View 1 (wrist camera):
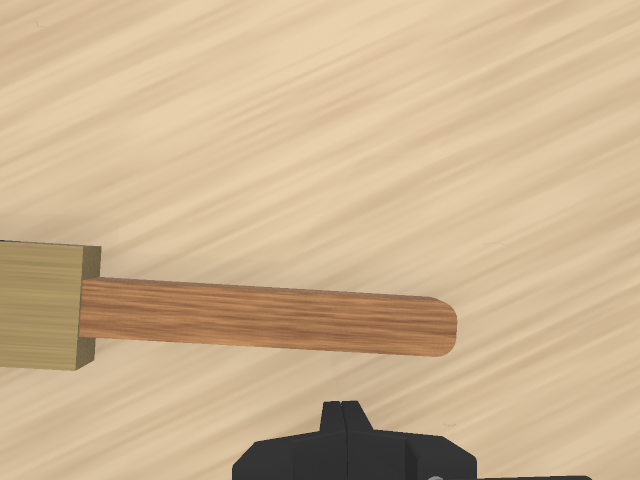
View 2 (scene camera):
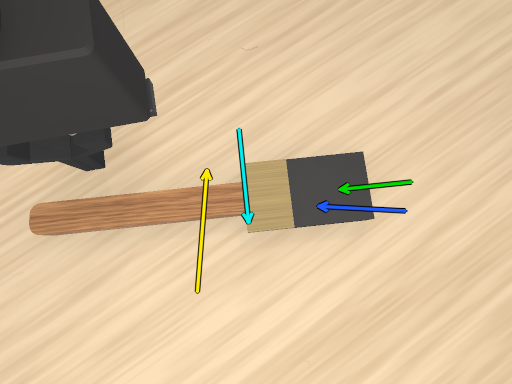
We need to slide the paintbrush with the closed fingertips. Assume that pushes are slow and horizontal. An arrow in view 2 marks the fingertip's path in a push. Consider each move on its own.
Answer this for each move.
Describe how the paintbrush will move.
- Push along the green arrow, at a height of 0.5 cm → It slides along with almost no turn.
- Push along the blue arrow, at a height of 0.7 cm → It slides along with almost no turn.
